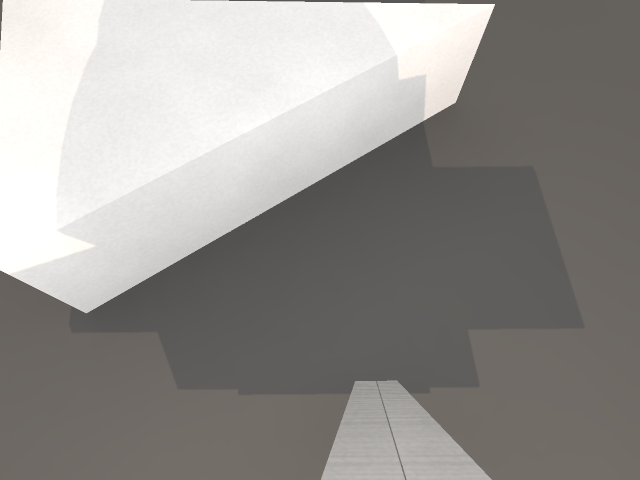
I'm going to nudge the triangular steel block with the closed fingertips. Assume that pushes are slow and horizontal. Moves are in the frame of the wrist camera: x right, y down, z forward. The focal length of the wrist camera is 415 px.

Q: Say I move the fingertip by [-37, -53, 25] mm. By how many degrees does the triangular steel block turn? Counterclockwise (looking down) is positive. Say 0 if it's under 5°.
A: 0
